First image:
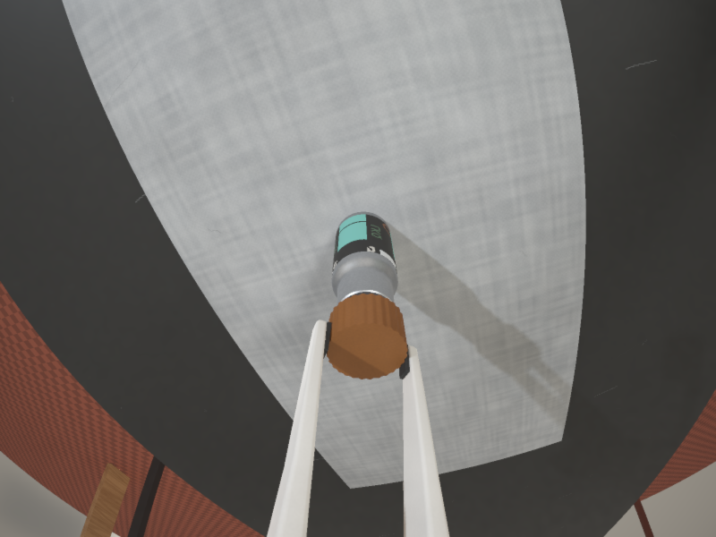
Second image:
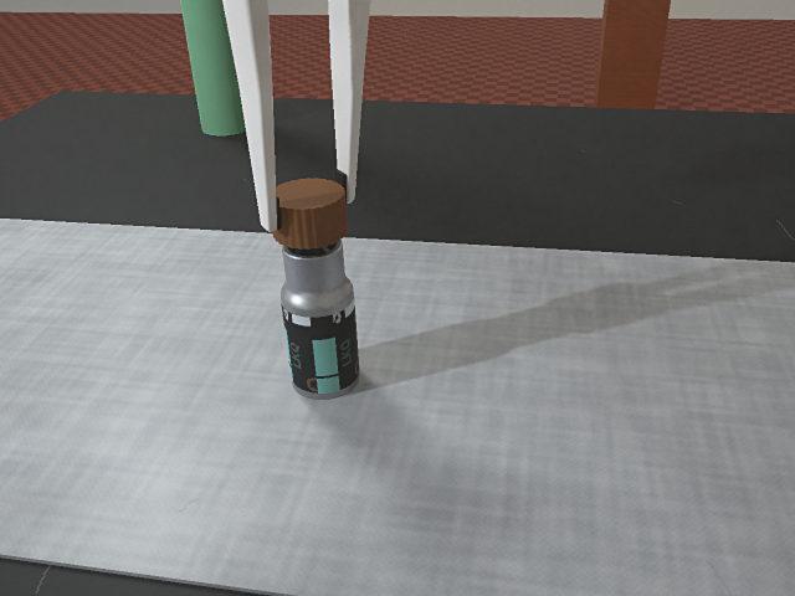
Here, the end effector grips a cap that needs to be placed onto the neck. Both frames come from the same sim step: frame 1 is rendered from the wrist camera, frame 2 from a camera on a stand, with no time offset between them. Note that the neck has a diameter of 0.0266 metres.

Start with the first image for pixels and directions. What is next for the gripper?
It's lined up and straight, so guide it straight on.
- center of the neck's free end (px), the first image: [365, 314]
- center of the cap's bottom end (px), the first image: [366, 323]
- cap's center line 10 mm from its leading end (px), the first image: [366, 339]
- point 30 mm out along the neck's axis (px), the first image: [367, 364]
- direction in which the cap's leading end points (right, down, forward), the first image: [0.00, -0.54, 0.84]
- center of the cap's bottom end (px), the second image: [310, 231]
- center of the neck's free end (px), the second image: [312, 244]
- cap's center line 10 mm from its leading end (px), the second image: [308, 210]
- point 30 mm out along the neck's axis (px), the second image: [305, 180]
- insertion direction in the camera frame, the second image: [0.03, 0.85, 0.53]
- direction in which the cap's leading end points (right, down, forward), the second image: [0.03, 0.85, 0.53]
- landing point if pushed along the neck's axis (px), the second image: [311, 244]
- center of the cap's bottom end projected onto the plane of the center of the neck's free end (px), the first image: [365, 314]
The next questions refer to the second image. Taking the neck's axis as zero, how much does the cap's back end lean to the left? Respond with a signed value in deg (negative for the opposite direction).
-0.1
